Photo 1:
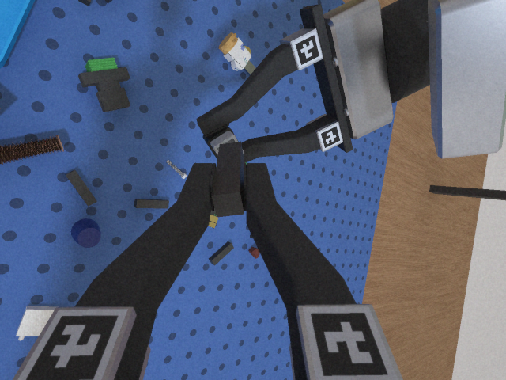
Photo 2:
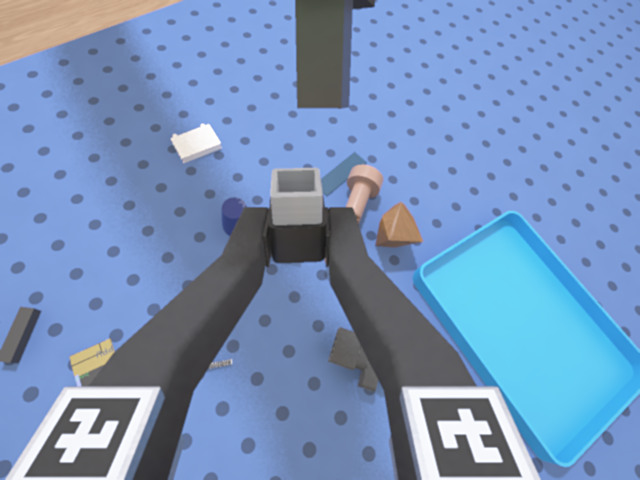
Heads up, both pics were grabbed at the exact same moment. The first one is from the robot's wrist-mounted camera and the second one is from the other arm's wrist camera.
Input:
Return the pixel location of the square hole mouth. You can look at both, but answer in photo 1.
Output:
(229, 150)

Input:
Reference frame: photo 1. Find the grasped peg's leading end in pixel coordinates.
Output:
(232, 152)

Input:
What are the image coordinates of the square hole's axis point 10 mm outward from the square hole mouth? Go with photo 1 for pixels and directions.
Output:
(234, 156)

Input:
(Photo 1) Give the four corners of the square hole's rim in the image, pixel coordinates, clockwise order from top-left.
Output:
(217, 148), (233, 138), (241, 153), (226, 163)

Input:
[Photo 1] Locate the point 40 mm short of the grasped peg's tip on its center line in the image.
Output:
(228, 198)

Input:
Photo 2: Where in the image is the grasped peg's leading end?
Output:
(324, 107)

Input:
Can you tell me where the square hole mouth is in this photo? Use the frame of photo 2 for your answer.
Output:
(296, 180)

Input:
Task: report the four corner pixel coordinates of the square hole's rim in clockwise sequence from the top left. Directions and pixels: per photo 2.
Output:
(277, 170), (314, 169), (316, 191), (276, 192)

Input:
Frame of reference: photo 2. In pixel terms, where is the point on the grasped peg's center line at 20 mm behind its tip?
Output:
(325, 18)

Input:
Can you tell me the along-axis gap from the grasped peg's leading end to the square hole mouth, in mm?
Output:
22 mm

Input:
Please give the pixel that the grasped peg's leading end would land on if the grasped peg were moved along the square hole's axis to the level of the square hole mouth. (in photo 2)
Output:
(322, 178)

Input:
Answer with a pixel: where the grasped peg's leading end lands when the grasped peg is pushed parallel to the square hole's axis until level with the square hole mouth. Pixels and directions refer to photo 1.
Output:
(221, 141)

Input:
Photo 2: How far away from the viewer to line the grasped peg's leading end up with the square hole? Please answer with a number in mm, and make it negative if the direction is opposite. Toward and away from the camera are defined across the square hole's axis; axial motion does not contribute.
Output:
-1

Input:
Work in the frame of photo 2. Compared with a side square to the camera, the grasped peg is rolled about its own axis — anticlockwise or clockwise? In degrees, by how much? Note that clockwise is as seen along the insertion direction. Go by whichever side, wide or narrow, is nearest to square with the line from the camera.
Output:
clockwise, 14°

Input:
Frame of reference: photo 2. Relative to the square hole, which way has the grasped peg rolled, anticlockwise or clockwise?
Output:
clockwise

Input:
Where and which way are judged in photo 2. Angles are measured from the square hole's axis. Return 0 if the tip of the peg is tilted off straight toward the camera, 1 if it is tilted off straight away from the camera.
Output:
0

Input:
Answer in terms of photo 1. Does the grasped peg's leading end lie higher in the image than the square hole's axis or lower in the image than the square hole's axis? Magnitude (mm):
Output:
higher, 7 mm

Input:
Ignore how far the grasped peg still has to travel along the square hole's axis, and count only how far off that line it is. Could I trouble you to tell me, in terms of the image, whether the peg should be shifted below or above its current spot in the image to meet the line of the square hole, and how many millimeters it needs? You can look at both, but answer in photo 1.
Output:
Below, 7 mm

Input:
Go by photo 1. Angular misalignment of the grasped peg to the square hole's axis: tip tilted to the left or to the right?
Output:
right
